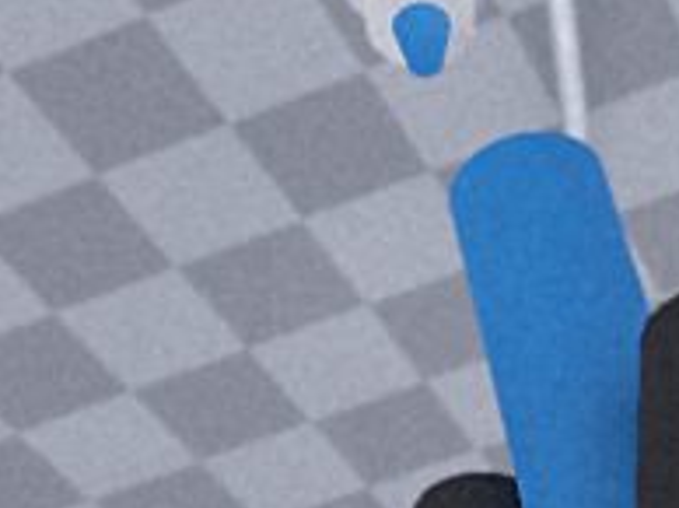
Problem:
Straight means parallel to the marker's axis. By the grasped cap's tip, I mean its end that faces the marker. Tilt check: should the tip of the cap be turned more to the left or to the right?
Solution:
right

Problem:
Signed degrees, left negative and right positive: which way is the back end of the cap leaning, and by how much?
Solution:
+6°

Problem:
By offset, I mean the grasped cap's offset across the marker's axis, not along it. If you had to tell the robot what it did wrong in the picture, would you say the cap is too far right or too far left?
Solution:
I'd say it's too far right.

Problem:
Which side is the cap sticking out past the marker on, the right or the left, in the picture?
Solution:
right

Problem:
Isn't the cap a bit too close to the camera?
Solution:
No

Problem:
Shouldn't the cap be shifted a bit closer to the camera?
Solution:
Yes
